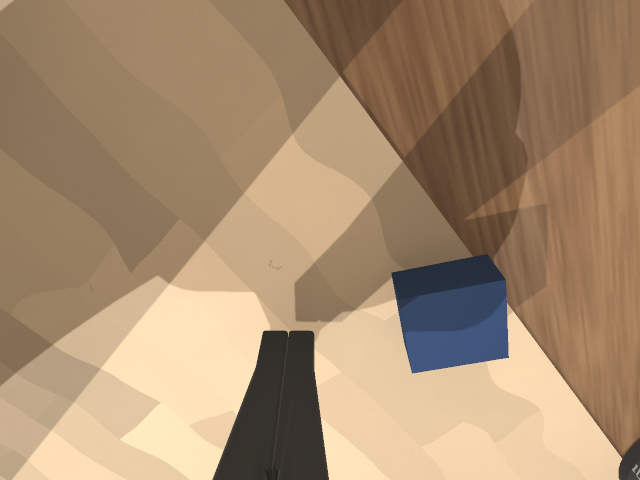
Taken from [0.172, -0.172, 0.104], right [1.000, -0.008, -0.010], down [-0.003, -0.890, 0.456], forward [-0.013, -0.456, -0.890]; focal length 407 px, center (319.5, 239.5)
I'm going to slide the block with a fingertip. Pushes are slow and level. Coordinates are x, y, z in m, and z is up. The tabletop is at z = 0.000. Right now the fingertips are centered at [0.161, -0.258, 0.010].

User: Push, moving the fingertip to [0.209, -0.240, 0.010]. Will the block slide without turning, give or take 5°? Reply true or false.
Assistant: false

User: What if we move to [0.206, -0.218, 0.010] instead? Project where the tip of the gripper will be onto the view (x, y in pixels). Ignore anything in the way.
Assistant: [456, 228]

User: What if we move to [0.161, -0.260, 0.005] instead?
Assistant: [290, 344]

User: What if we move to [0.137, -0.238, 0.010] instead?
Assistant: [200, 295]

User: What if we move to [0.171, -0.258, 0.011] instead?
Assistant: [320, 353]
